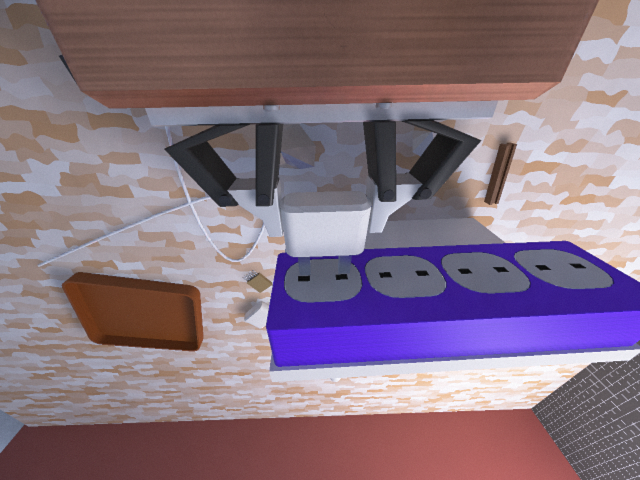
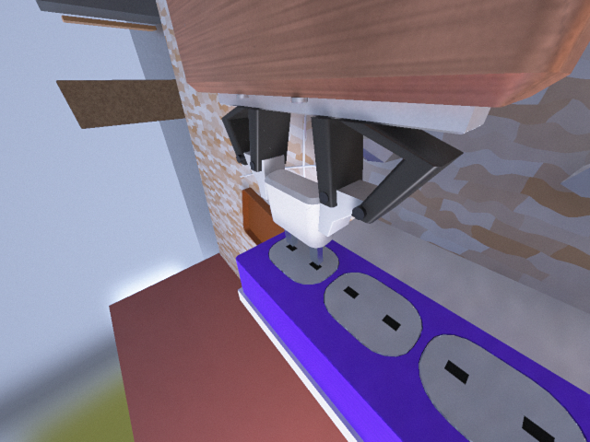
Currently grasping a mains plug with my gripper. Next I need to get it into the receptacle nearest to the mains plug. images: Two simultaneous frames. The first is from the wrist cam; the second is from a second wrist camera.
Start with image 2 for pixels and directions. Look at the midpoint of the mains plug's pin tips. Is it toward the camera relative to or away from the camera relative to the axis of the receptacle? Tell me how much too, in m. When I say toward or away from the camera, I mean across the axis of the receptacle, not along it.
0.0009 m toward
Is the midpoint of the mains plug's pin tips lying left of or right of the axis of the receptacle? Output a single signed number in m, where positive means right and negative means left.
0.0005
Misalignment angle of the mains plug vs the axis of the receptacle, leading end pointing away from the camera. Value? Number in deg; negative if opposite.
5.4
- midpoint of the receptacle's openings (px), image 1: (322, 277)
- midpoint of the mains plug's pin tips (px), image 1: (324, 272)
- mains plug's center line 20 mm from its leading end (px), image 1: (324, 246)
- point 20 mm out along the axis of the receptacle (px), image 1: (322, 250)
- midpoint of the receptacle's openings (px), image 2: (302, 255)
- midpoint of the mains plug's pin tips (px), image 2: (303, 251)
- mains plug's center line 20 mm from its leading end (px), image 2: (300, 227)
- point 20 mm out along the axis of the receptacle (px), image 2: (303, 230)
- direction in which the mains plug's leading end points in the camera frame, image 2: [0.11, 0.78, 0.62]
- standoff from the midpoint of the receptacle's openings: 0.0044 m
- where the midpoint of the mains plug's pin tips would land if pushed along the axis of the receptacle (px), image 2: (303, 256)
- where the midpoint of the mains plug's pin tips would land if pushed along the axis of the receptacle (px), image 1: (324, 277)
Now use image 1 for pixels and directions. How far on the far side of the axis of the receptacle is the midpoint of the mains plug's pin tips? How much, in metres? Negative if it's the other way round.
-0.0001
